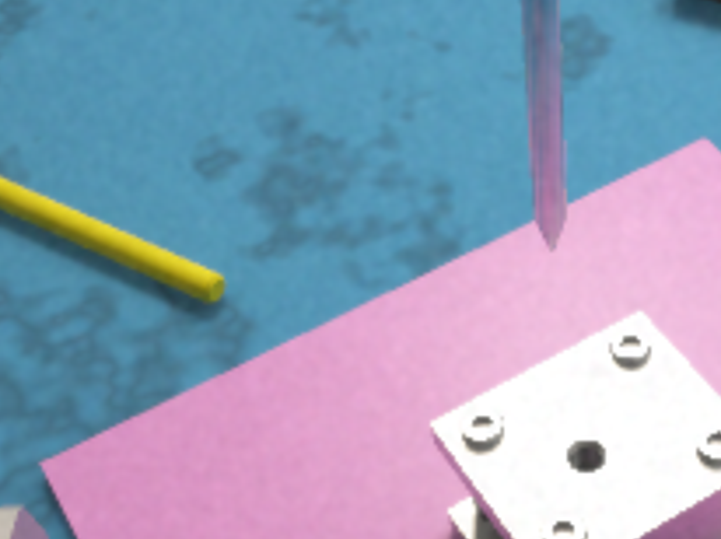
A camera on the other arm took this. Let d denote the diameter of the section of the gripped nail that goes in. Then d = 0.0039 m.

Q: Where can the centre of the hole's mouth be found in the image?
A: [586, 455]
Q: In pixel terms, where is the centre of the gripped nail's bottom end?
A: [551, 250]
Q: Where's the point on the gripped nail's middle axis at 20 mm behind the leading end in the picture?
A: [545, 123]
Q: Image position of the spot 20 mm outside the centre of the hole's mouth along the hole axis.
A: [581, 367]
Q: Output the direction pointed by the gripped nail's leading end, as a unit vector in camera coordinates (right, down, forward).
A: [0.00, 0.66, 0.75]
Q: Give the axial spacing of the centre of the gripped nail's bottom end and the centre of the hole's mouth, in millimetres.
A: 42
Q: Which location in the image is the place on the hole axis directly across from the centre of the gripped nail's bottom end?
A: [573, 251]
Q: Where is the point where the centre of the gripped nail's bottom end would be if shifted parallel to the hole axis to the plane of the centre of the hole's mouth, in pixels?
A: [568, 454]
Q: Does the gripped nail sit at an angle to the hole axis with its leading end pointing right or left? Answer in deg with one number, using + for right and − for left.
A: -1
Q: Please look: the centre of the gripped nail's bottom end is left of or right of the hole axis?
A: Left
